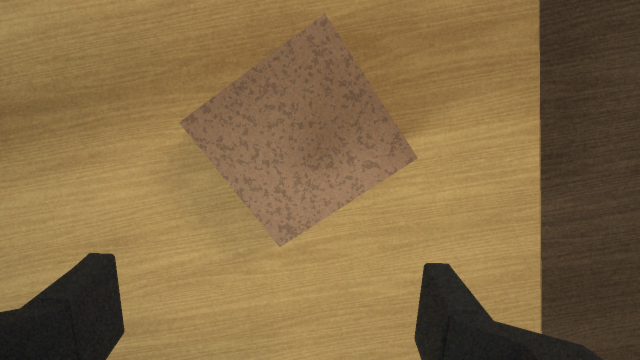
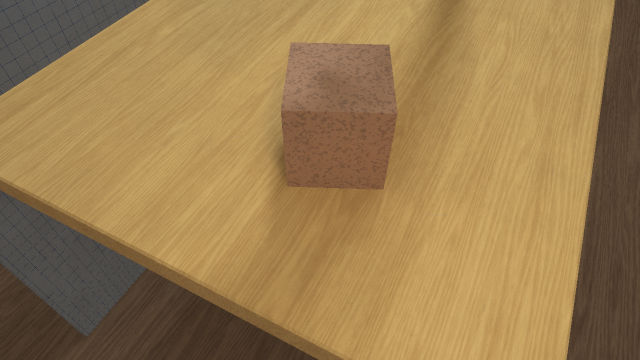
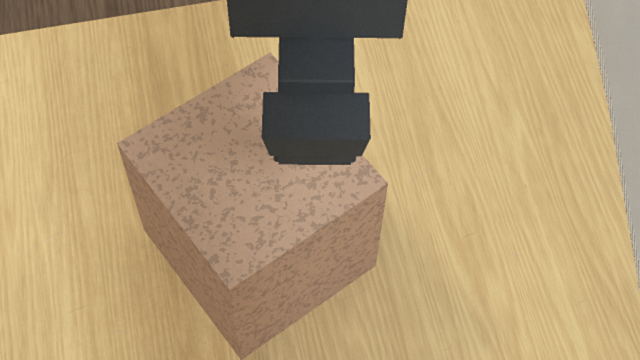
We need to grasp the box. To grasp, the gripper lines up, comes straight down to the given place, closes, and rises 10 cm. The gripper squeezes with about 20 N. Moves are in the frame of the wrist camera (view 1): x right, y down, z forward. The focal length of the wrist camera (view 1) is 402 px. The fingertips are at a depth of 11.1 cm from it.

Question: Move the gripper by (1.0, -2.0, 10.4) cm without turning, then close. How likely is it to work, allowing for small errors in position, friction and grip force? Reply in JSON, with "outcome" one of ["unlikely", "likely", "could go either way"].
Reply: {"outcome": "unlikely"}
